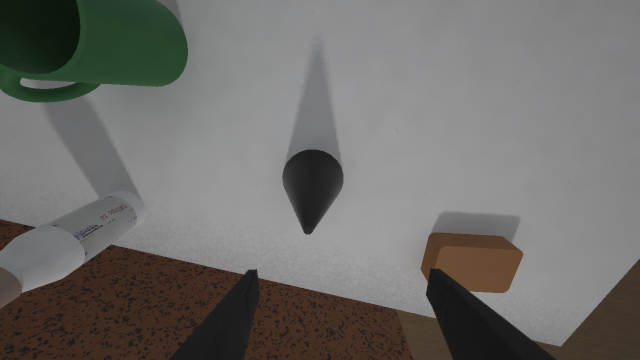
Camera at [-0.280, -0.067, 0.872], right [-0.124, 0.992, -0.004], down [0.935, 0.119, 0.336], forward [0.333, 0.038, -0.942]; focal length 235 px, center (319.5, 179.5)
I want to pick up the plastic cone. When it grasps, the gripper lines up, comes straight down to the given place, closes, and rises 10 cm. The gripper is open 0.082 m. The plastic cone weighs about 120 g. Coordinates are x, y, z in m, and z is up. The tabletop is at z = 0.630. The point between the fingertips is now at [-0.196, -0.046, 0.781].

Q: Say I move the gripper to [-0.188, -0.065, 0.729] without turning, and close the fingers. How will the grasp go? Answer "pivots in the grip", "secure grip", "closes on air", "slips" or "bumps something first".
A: secure grip
